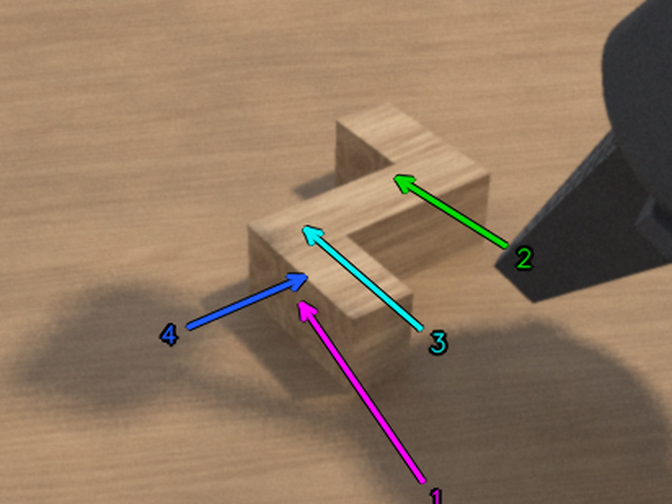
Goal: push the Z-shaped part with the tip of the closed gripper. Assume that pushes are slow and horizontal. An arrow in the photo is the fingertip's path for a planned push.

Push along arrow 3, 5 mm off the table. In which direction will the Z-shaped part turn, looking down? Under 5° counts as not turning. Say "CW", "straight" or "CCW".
CW
